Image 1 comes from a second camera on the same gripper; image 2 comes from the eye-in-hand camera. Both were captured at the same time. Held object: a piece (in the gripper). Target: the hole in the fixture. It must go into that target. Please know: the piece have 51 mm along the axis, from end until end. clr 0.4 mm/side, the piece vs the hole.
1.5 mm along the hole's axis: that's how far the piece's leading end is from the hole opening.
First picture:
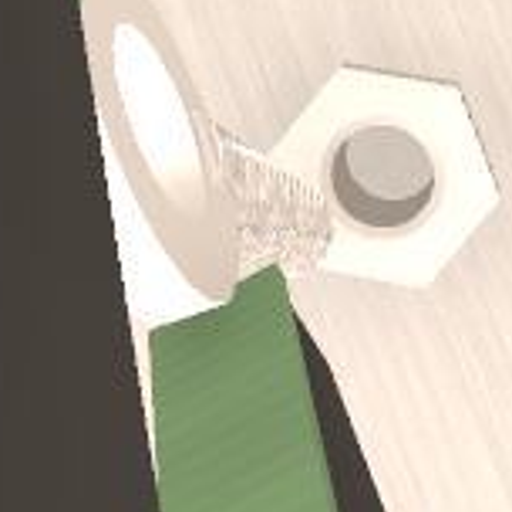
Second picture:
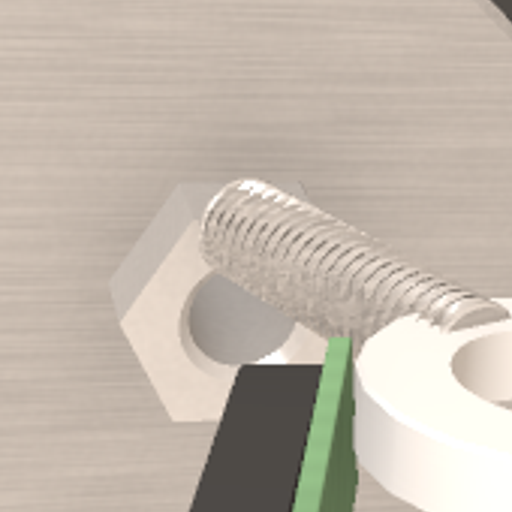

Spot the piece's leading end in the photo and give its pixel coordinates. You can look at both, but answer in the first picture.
(291, 231)

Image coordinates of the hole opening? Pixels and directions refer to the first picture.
(382, 177)

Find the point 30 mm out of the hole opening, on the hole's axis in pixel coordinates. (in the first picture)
(361, 224)

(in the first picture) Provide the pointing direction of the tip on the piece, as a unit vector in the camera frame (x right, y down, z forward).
[0.40, 0.30, 0.86]

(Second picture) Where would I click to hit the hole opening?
(245, 320)

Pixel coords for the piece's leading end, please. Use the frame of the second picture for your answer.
(239, 225)

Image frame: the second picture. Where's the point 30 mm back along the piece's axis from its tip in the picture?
(481, 364)

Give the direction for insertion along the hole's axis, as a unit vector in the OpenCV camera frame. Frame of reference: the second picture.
[-0.30, -0.23, 0.93]

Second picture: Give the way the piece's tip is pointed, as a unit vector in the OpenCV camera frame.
[-0.62, -0.15, 0.77]

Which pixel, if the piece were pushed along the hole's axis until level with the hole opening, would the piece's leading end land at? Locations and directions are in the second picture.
(236, 217)

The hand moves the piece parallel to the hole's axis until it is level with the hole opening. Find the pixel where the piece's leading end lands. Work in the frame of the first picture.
(293, 229)

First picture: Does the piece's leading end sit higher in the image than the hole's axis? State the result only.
No

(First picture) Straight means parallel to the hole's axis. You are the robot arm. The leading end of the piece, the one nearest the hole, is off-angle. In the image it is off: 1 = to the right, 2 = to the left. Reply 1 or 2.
1

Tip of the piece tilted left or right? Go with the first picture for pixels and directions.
Right

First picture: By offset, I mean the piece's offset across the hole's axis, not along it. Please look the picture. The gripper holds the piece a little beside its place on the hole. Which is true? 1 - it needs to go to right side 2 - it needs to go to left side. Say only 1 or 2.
1

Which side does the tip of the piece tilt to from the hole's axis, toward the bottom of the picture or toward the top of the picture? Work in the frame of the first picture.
Down

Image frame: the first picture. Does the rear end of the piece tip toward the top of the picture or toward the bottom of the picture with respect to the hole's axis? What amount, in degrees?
Up, 17 degrees

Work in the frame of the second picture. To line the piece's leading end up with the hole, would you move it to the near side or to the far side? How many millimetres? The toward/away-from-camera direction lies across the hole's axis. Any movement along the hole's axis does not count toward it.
Far side, 9 mm
